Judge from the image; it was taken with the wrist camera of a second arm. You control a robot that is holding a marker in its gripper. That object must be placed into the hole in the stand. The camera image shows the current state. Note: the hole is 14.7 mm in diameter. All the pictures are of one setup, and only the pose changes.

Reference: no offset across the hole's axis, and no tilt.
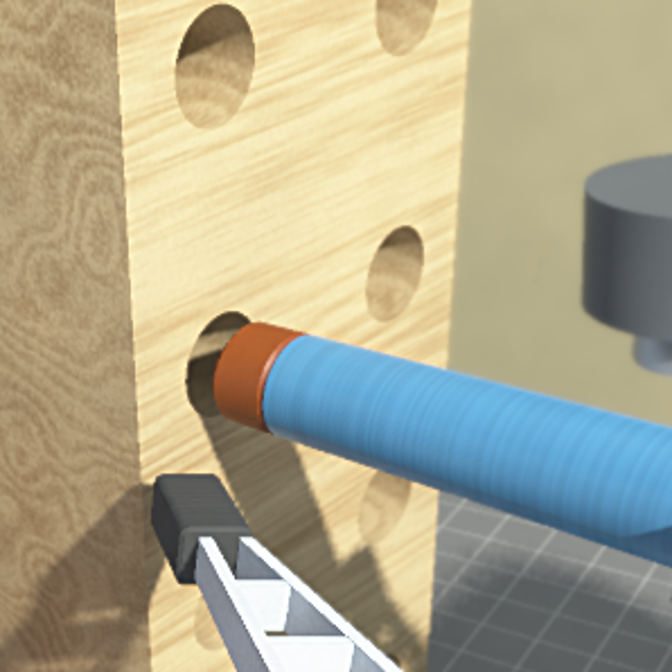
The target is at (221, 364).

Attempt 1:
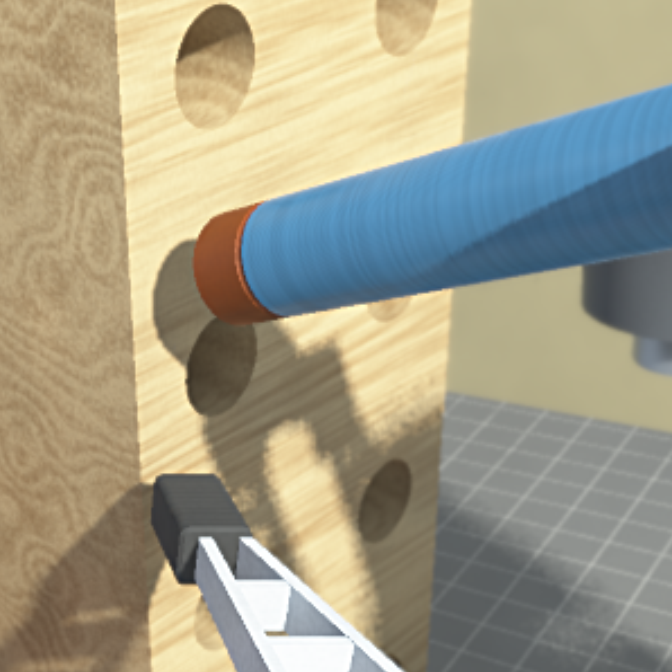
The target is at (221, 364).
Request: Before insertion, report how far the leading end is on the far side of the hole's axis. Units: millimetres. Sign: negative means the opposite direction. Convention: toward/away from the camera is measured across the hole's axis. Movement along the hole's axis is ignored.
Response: -16.6
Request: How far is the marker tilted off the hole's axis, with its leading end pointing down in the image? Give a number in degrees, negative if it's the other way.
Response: 18
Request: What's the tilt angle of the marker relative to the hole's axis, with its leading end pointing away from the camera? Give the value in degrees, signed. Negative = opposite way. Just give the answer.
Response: 12
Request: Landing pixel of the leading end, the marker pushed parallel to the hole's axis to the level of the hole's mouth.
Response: (171, 256)

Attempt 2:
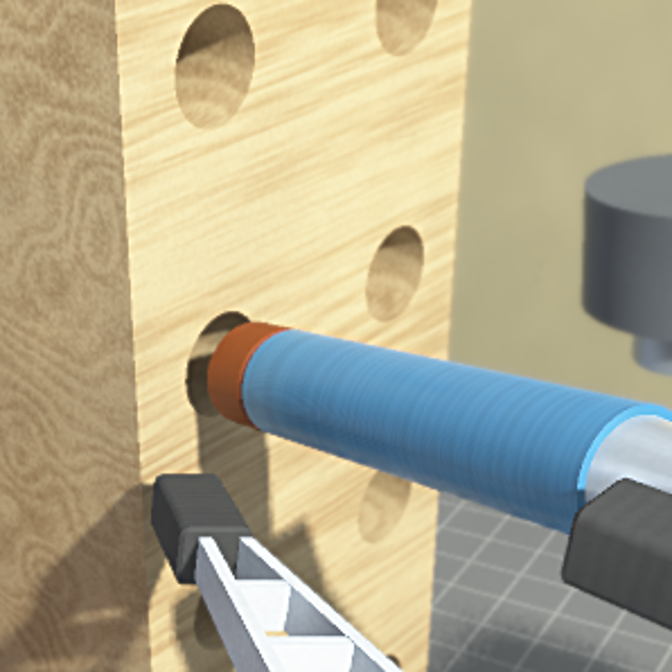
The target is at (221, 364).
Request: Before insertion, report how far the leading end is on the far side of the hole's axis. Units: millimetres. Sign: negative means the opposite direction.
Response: 0.0
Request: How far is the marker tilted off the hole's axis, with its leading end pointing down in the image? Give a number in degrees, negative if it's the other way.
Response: 1
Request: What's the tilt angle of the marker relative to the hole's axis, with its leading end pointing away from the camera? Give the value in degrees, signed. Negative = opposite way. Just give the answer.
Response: 18
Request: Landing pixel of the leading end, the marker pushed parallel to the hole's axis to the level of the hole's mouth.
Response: (221, 364)

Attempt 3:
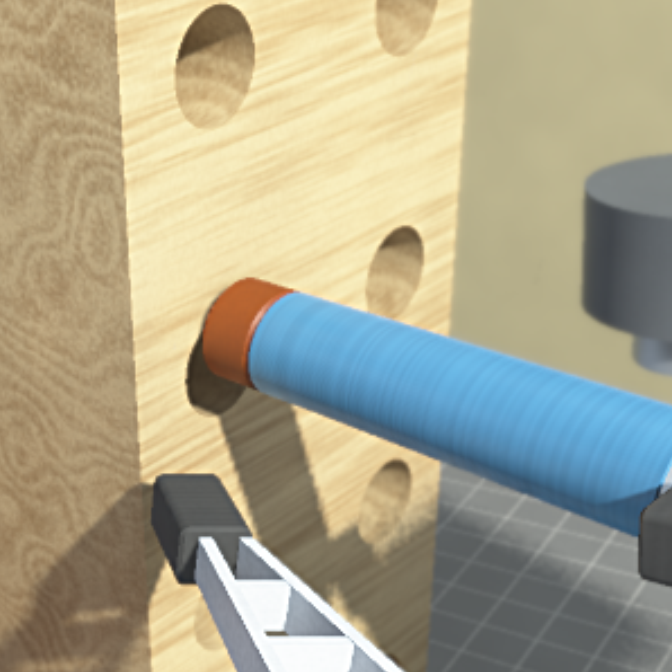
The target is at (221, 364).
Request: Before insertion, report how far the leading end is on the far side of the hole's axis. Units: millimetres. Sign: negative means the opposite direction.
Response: -1.0
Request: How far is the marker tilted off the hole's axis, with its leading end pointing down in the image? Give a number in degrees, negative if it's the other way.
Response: -3
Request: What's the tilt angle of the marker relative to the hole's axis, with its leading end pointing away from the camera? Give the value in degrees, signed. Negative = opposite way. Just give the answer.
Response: 1
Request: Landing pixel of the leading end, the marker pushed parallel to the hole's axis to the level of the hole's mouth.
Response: (229, 325)

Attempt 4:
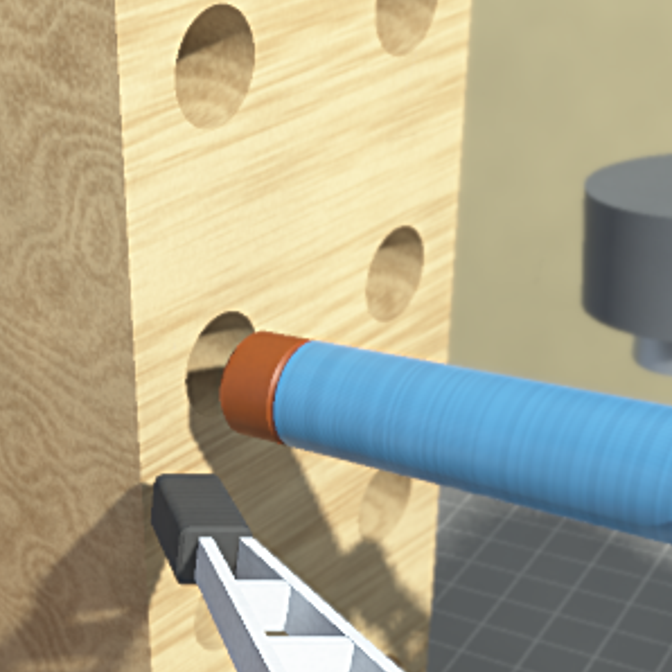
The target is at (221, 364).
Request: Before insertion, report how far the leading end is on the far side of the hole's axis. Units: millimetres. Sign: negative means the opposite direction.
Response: -2.5
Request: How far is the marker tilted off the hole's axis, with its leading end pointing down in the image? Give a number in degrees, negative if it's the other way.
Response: 4
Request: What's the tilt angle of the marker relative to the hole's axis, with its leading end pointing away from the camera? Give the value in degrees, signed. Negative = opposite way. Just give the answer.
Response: -1
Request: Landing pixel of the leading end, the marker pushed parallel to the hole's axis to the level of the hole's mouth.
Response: (208, 369)
